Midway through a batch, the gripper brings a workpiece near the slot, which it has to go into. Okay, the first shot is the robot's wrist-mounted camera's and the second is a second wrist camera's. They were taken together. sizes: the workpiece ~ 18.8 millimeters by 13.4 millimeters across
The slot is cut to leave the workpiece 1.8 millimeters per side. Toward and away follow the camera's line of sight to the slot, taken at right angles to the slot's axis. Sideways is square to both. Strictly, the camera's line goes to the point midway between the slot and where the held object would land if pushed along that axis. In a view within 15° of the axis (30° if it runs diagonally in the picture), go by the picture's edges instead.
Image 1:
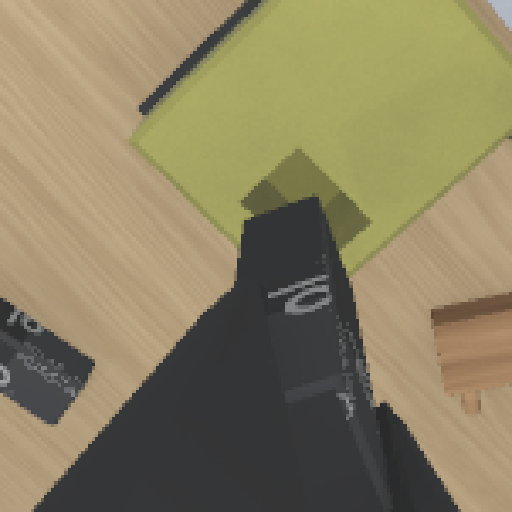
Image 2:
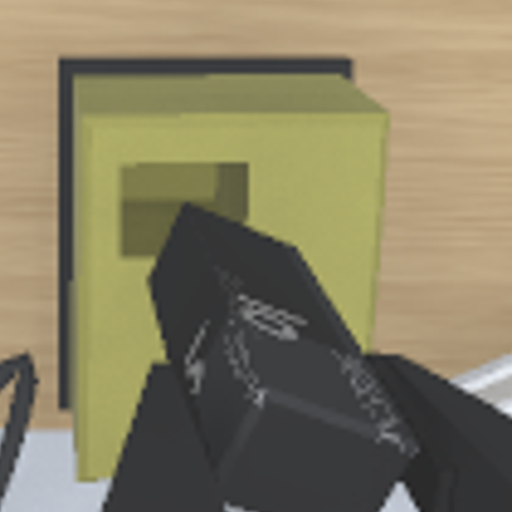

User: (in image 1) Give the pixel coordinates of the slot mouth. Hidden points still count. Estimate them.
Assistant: [306, 211]
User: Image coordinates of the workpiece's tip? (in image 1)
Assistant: [299, 253]
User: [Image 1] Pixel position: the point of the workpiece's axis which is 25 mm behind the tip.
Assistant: [301, 312]
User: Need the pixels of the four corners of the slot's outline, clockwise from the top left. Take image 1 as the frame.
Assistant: [238, 201], [298, 146], [372, 221], [312, 274]
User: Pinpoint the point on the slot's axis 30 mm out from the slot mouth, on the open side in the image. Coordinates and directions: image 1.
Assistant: [310, 264]
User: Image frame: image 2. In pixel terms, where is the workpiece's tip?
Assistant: [220, 261]
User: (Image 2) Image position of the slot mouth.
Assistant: [184, 211]
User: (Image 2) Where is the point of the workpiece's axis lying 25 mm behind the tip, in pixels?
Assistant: [249, 324]
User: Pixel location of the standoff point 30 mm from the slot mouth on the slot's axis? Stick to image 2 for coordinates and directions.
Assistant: [208, 270]
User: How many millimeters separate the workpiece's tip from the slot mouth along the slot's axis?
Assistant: 27.8 mm
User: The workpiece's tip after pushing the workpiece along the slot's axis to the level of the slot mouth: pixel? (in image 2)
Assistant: [196, 208]
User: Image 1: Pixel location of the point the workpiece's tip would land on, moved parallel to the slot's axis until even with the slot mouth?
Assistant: [296, 206]
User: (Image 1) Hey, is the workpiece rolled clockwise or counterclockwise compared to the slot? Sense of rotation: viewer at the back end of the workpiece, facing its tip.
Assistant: Clockwise
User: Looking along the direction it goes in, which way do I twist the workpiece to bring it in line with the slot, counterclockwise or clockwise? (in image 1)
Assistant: Twist it 23° counterclockwise.
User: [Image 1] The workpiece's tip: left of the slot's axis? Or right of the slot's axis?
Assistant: Left
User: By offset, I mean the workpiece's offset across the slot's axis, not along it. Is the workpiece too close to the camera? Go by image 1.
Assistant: Yes.
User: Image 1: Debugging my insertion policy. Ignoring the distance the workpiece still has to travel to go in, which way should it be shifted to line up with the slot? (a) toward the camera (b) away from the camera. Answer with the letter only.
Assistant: b
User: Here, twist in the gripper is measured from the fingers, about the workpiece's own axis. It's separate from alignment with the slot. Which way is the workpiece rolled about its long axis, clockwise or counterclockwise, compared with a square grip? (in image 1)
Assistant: Clockwise
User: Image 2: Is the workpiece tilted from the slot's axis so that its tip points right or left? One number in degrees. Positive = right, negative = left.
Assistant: 0
